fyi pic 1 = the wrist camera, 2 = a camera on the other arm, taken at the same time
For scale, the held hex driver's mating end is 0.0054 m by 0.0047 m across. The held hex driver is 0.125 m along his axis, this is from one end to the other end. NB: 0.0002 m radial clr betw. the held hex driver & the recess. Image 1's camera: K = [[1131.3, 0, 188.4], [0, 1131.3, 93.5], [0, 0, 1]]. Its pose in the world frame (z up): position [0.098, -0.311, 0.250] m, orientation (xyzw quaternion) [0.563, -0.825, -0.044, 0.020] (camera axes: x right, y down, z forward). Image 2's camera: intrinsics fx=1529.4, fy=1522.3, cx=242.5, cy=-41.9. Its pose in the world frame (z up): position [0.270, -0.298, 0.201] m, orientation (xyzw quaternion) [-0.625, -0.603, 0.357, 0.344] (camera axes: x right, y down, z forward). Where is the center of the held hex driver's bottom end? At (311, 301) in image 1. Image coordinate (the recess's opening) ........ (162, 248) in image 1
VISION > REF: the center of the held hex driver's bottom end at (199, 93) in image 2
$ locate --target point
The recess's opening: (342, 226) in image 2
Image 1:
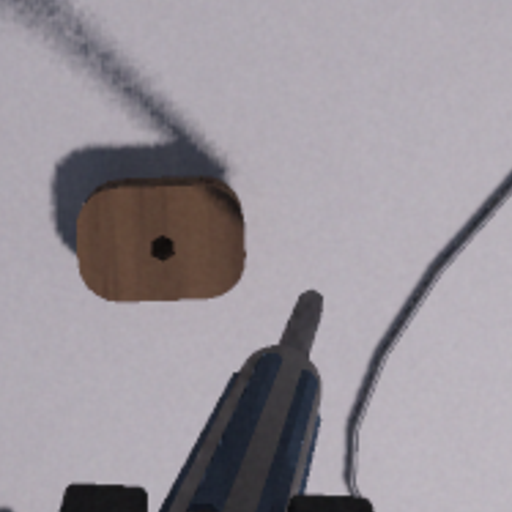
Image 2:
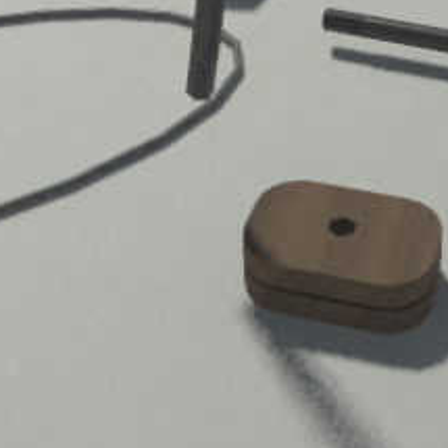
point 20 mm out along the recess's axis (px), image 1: (158, 271)
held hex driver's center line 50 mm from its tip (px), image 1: (285, 371)
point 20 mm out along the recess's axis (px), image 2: (342, 141)
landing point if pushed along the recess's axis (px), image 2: (204, 176)
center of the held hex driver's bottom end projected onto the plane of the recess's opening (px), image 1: (302, 275)
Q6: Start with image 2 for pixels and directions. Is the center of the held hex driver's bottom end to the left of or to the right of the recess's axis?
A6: left
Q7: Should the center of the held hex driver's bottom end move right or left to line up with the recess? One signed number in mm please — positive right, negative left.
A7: 26.1
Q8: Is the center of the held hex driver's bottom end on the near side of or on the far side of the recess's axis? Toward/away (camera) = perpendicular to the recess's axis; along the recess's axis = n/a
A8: far side
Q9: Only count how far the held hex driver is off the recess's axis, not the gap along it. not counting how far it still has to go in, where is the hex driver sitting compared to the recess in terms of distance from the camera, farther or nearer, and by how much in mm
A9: farther, 16.0 mm
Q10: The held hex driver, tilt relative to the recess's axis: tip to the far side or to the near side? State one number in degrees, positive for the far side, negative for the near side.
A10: 7
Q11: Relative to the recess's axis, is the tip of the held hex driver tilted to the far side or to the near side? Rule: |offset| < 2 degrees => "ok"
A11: far side
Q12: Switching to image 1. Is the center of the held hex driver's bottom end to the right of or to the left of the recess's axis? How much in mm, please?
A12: right, 30.0 mm
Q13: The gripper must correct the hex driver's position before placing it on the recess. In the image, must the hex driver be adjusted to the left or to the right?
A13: To the left
